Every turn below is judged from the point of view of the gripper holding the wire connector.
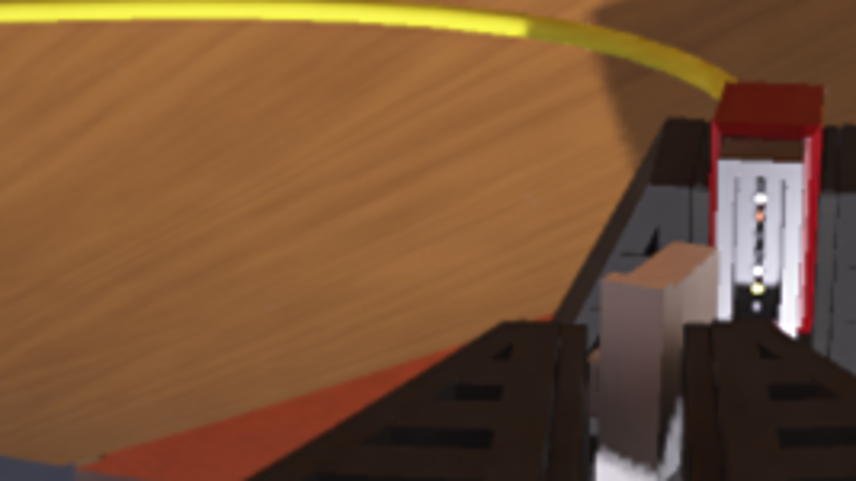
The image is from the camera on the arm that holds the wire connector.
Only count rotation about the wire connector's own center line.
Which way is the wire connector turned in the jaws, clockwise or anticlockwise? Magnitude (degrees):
2 deg clockwise
